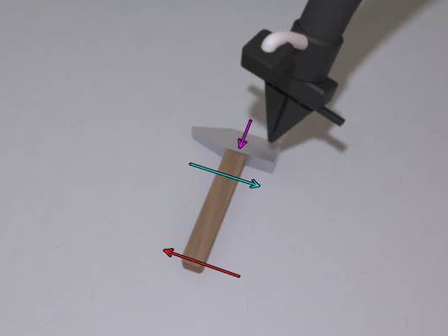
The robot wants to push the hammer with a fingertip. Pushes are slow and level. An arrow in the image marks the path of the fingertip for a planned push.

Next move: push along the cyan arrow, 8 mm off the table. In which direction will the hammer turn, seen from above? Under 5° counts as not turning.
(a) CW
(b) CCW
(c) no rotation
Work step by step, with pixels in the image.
The push goes from (190, 163) to (258, 185).
In the image, it goes mostly right.
The center of mass is at (239, 153).
The push's line passes below the center of mass.
Pushing right, below the center of mass, turns it counterclockwise.
Answer: b
